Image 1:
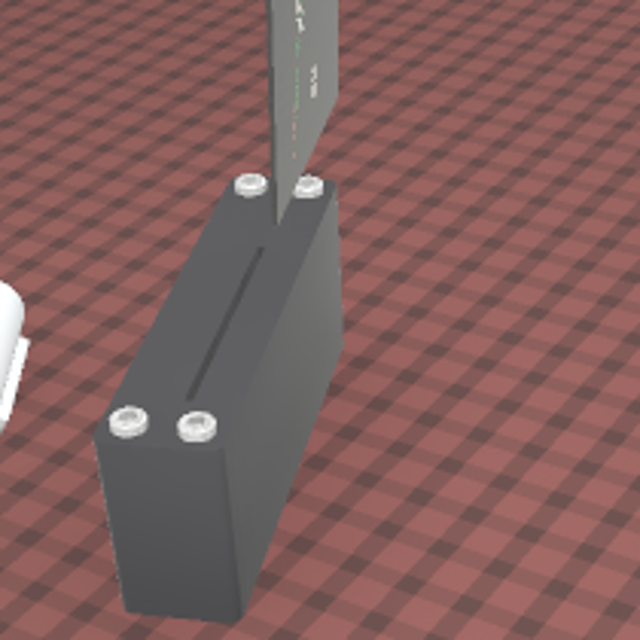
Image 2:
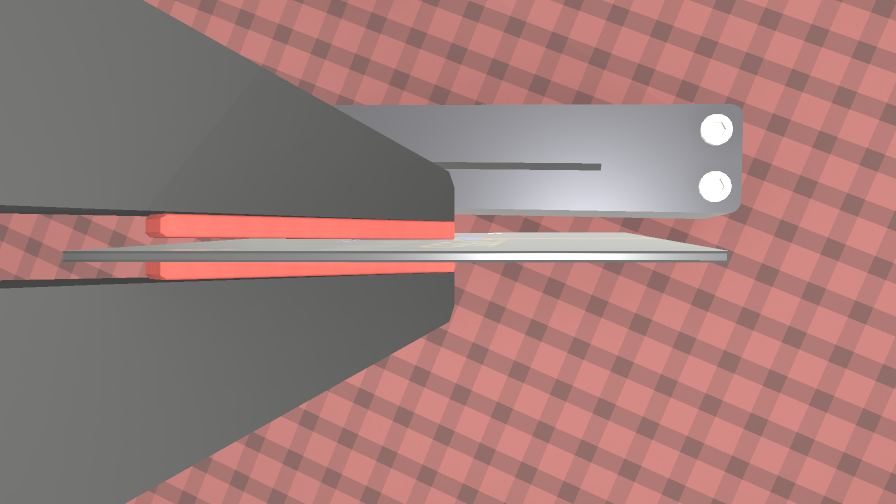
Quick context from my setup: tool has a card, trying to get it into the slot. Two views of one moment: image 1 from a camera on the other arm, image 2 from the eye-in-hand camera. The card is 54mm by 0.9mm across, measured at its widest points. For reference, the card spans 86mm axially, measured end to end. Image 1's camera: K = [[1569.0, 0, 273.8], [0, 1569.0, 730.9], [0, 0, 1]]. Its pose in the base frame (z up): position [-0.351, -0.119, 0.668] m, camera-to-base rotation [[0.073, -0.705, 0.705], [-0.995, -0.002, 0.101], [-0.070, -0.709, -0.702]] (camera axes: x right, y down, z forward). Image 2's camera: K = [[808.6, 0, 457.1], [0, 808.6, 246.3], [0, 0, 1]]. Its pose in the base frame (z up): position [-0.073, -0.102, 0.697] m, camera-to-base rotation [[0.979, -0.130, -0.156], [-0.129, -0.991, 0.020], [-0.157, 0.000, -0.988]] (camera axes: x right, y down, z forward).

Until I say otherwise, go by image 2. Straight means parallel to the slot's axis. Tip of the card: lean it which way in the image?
Right
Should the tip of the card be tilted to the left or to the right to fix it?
The tip should be tilted to the right.
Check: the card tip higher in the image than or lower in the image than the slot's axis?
lower
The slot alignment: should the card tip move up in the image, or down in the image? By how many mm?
16 mm up
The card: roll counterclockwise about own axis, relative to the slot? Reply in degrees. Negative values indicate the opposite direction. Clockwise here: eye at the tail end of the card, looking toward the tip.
1
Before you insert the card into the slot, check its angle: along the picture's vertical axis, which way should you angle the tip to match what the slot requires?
Down
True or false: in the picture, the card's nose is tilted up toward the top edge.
True
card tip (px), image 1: (307, 158)
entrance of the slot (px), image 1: (227, 318)
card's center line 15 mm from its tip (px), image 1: (306, 68)
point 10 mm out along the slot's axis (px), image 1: (222, 268)
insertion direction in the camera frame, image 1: [0.07, 0.71, 0.70]
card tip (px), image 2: (476, 235)
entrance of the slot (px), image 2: (476, 165)
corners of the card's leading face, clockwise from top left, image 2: (340, 233), (616, 232), (616, 237), (340, 237)
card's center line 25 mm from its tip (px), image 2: (461, 238)
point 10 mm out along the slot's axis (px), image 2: (469, 161)
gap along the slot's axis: 29 mm
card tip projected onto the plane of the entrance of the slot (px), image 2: (493, 237)
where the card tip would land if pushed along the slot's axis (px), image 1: (315, 310)
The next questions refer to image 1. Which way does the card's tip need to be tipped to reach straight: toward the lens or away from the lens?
Away from the lens, by 2°.
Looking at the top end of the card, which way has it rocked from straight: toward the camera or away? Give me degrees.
Away from the camera, 2°
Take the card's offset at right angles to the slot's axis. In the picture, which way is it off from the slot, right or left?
right
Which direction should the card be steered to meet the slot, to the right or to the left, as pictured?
It should be steered to the left.
